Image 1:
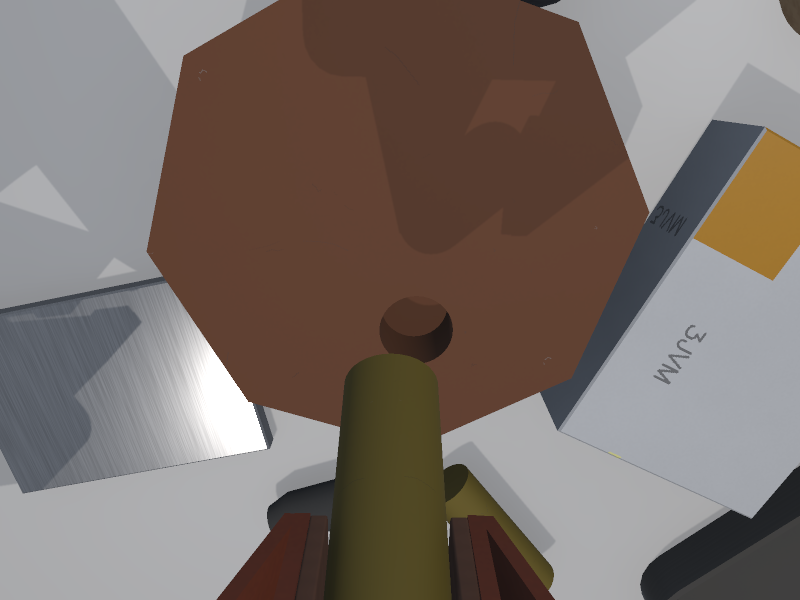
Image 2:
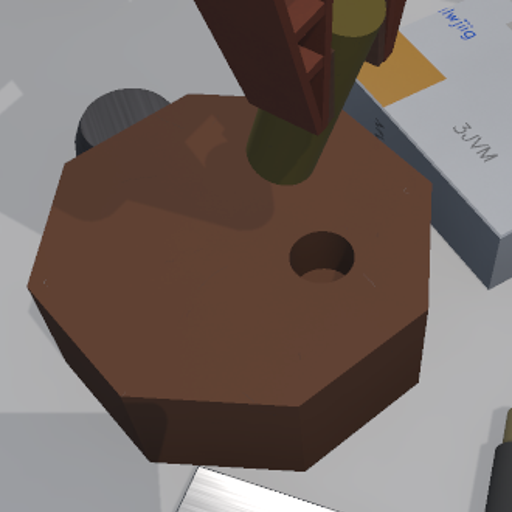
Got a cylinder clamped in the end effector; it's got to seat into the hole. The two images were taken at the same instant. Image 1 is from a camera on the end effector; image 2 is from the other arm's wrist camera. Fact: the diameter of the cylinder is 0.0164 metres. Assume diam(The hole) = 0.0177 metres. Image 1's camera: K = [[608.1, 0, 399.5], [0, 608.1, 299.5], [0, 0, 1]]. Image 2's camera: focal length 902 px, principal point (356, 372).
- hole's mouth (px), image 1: (416, 330)
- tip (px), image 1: (391, 387)
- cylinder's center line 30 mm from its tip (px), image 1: (388, 551)
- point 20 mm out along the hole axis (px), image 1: (419, 368)
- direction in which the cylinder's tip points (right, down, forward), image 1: [0.00, -0.64, 0.77]
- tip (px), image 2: (281, 154)
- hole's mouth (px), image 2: (321, 256)
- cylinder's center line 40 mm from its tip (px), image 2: (326, 39)
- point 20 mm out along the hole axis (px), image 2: (320, 207)
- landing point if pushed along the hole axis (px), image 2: (290, 261)
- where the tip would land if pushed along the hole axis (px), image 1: (392, 306)
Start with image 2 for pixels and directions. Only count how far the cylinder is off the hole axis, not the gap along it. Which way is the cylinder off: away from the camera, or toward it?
toward
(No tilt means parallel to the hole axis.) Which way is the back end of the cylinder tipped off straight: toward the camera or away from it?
The back end is tipped toward the camera.
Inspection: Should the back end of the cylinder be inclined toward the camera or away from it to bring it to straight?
The back end should be inclined 11.8° away from the camera.
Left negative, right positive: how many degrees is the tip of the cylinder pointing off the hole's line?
-15.5°
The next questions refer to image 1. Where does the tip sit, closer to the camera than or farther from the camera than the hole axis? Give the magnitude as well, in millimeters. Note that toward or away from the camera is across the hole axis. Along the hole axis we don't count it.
closer, 6.5 mm
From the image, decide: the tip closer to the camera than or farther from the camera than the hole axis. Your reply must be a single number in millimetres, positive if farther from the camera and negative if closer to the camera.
-6.5
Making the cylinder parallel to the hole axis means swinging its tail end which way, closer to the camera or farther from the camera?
closer
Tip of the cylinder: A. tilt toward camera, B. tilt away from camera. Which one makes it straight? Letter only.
B
